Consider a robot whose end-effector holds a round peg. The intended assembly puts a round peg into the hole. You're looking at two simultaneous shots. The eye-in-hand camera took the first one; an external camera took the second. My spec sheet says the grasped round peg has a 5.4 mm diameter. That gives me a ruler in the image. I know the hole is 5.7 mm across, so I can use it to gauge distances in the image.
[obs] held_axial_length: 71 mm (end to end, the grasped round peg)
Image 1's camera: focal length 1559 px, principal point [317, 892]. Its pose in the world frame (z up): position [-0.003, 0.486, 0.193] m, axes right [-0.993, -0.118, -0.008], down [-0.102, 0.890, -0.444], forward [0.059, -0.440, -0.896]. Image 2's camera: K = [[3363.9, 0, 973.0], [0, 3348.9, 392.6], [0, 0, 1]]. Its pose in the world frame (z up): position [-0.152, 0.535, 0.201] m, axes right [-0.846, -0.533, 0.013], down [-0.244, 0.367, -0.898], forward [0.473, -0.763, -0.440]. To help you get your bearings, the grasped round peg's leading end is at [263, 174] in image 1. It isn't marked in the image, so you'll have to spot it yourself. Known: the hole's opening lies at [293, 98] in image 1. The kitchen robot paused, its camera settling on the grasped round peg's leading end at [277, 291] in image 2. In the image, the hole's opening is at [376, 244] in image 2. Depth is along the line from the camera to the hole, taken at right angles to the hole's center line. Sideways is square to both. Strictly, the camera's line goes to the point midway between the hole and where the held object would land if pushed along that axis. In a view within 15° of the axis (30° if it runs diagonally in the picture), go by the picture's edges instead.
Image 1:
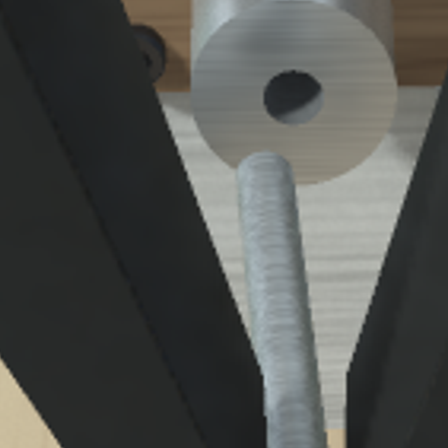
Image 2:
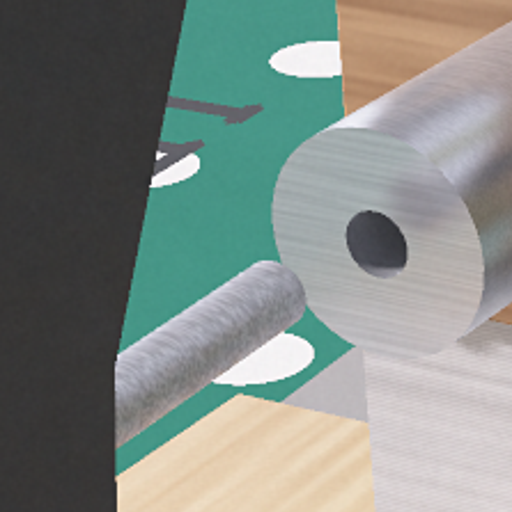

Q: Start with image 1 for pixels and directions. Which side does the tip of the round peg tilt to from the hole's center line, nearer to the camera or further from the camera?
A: Further

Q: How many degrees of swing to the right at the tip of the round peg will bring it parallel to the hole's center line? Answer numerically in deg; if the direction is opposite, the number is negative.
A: +4

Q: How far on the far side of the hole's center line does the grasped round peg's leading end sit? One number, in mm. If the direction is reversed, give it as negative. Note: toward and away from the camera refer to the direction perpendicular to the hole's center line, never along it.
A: +0.9

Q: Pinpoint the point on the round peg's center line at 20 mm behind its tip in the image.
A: [281, 328]

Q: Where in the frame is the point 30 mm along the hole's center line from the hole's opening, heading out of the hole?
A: [297, 331]

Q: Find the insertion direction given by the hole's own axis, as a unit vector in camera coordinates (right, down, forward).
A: [-0.02, -0.90, 0.44]

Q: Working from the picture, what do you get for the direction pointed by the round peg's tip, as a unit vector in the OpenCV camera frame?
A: [-0.09, -0.88, 0.47]

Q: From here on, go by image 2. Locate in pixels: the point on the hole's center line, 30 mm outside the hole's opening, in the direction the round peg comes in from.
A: [141, 395]

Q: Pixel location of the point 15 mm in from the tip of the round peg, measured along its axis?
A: [170, 365]

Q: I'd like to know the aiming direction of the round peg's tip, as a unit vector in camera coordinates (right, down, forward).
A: [0.34, -0.38, 0.86]

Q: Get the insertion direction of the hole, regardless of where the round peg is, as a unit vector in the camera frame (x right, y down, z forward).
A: [0.41, -0.40, 0.82]

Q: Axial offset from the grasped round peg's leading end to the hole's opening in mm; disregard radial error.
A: 9.4 mm

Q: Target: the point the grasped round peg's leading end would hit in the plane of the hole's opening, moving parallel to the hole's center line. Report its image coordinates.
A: [346, 247]

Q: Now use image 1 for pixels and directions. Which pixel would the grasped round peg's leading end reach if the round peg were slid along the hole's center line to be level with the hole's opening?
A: [263, 106]
